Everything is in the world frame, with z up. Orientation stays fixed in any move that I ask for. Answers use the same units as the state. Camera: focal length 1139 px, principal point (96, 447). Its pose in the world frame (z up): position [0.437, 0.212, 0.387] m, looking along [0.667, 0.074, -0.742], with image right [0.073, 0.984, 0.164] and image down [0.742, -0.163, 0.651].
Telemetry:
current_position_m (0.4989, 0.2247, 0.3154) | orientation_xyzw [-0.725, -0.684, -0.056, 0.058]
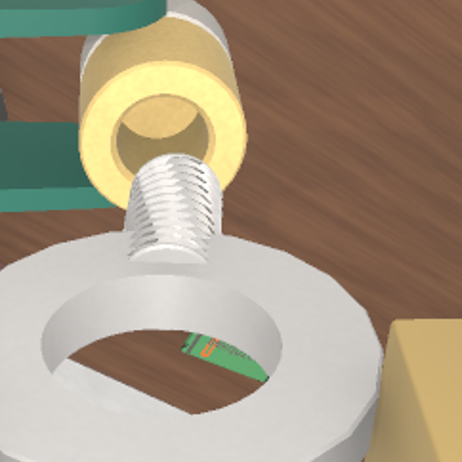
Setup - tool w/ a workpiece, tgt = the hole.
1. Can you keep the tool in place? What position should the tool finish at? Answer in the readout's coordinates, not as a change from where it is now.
(0.4989, 0.2247, 0.3154)

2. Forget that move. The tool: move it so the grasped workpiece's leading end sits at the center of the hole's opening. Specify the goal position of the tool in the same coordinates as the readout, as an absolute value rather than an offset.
(0.5018, 0.2268, 0.2986)
